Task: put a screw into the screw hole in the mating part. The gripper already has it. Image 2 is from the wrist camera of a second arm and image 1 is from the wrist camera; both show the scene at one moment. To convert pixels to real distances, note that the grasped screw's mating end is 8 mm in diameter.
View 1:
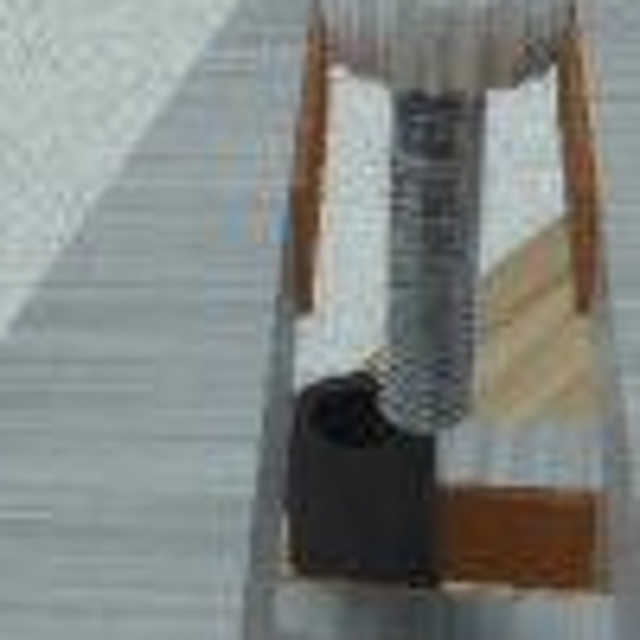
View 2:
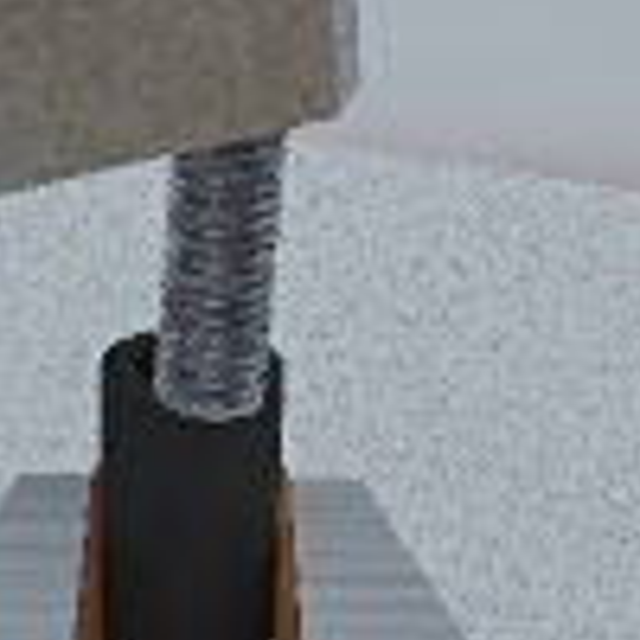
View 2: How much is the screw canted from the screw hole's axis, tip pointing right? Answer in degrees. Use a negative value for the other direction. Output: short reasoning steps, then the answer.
Tip at [209, 394]
10 mm back along its center line: [219, 265]
If it were straight, that would be at [212, 263]
The difference has a component of 7.4 px right
At about 14.64 px/mm, that's 7.4 / 14.64 = 0.5 mm
Its back end leans asin(0.5 / 10) = 3° that way, so its tip points left
=> -3

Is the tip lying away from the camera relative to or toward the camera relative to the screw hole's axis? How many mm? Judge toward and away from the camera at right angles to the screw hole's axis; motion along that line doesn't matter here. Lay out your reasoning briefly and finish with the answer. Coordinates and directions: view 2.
View 2: tip at [209, 394], screw hole at [192, 364]
View 1: tip at [427, 410], screw hole at [359, 416]
Let g be the gap along the axis, d the offset away from view 2's camera, and s the offset to the right in view 2
s ≈ 1.2 mm
In view 2 it looks -2.1 mm out along the axis: 0.9 g + 0.43 d = -2.1
In view 1 it looks 5.8 mm across the axis (right is positive): -0.98 d + 0.18 s = 5.8
Solving: g = 0.4 mm, d = -5.7 mm
=> 5.7 mm toward
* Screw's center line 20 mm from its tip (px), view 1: [435, 204]
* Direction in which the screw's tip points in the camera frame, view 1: [-0.06, 0.94, 0.34]
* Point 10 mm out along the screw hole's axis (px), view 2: [195, 237]
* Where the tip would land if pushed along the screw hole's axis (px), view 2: [209, 399]
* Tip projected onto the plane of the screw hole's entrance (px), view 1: [427, 413]

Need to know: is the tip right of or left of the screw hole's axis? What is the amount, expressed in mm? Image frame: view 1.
5.8 mm right

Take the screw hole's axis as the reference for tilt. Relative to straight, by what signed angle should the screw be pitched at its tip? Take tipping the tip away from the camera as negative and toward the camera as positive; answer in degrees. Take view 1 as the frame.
-3°

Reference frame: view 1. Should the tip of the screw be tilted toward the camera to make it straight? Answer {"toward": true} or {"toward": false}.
{"toward": false}

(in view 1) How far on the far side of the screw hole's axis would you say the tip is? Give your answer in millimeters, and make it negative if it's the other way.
0.3

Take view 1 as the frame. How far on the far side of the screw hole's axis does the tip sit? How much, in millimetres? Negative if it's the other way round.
0.3
